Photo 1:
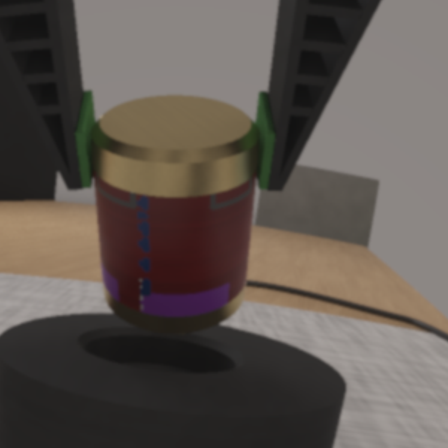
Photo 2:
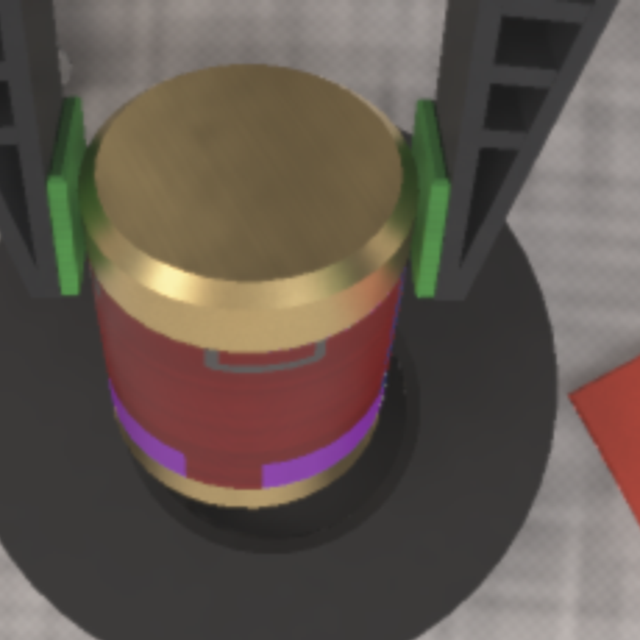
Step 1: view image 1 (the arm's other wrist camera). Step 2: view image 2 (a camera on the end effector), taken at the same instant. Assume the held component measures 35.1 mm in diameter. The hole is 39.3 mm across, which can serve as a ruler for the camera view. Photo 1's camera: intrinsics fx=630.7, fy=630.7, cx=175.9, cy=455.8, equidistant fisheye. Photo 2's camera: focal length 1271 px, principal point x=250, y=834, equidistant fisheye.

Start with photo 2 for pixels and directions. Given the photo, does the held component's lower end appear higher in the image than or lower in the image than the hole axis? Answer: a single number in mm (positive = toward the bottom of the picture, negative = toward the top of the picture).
0
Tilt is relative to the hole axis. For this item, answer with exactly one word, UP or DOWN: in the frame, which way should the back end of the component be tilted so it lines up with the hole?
DOWN
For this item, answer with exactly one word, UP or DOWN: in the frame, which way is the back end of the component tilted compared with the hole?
UP
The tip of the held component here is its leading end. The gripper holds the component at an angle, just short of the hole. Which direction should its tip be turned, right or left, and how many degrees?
Right, 6 degrees
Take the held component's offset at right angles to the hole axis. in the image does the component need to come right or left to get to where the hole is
right
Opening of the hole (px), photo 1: x=161, y=347
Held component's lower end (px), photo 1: x=174, y=293
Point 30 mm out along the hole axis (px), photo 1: x=175, y=231
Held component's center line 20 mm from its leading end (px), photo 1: x=174, y=225
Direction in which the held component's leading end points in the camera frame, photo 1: [-0.01, 0.61, 0.79]
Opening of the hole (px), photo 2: x=269, y=406
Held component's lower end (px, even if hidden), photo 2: x=247, y=398
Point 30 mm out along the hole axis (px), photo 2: x=244, y=393
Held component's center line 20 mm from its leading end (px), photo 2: x=247, y=311
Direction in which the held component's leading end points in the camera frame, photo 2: [-0.01, 0.21, 0.98]
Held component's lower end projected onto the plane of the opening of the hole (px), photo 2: x=258, y=403
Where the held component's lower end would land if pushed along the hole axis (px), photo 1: x=167, y=348
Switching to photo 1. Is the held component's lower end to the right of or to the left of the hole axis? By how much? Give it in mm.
2 mm right
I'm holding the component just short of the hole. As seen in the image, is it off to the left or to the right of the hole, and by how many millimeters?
To the right, 2 mm
